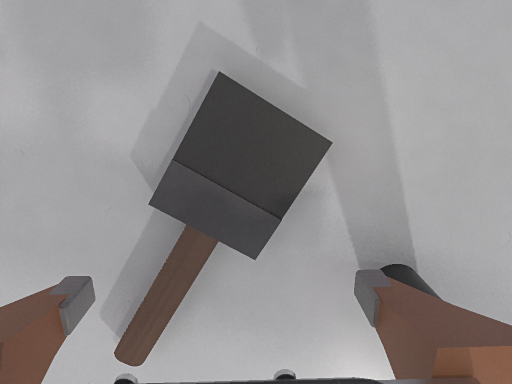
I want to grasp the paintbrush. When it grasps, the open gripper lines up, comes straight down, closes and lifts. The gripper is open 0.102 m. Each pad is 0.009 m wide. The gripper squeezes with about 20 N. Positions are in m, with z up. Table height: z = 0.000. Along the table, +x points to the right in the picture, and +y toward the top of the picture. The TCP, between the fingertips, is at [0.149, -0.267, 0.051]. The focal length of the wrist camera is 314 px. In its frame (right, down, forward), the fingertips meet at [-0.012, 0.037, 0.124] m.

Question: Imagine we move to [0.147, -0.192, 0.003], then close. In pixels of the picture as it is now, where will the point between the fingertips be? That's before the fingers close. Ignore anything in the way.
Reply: [223, 86]

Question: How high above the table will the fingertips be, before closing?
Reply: 0.003 m

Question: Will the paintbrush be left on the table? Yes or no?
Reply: Yes
